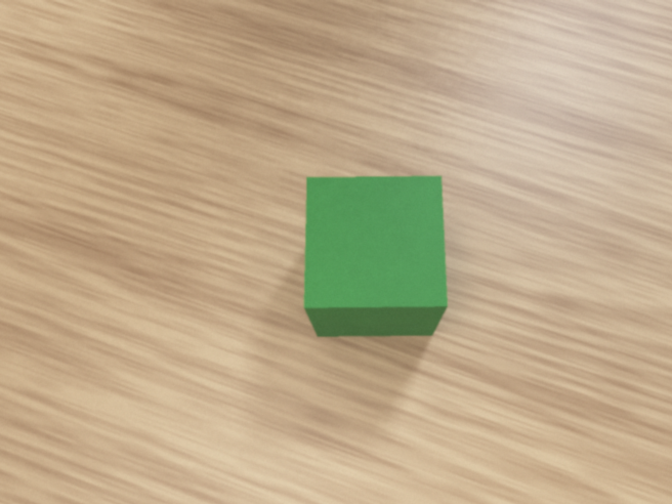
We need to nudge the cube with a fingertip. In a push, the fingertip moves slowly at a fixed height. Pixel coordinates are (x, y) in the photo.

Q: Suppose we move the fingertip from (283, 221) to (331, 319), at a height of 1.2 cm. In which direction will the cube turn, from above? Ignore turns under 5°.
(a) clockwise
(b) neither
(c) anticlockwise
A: c
